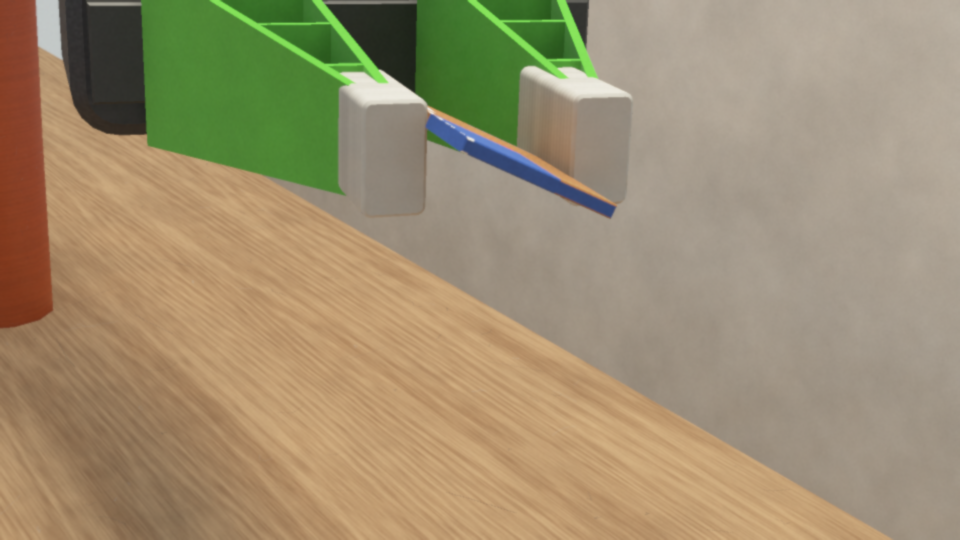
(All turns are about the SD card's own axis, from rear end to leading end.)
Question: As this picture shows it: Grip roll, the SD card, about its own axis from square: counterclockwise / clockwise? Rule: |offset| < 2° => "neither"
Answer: clockwise
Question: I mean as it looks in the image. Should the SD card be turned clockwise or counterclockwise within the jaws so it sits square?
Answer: counterclockwise
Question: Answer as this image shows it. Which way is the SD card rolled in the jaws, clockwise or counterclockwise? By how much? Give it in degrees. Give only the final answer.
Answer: clockwise, 25°
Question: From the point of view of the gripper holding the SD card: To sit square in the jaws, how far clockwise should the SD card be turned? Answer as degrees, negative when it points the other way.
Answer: 25
